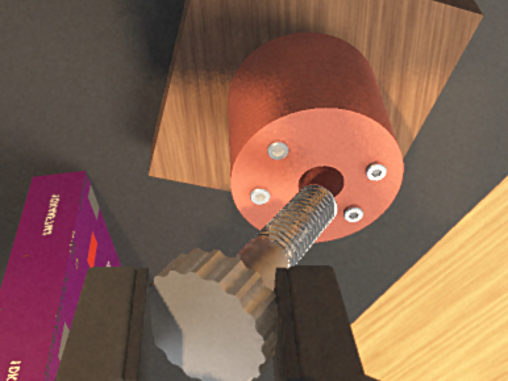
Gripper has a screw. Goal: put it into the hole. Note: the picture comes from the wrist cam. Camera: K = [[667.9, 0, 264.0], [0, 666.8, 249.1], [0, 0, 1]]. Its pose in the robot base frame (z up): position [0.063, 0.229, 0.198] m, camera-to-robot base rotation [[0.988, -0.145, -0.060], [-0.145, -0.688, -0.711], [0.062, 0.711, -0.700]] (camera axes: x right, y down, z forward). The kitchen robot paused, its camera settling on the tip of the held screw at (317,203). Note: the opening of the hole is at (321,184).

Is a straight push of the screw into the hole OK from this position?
No. Tilt the screw's back end 28 degrees right and 18 degrees farther from the camera, pivoting on its tip. Move the screw 2 mm right and 2 mm farther from the camera. Then guide it straight in.
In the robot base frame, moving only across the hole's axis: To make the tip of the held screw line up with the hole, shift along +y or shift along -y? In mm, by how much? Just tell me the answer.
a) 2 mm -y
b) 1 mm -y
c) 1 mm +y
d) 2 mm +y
a
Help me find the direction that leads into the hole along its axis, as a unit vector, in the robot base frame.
[0.00, 0.00, -1.00]
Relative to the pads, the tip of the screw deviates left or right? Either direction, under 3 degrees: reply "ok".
Right
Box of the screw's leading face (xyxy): [297, 184, 337, 222]
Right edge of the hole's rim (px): (344,179)
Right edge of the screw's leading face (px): (337,204)
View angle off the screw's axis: 36 degrees
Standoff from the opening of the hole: 10 mm
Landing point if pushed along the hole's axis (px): (313,179)
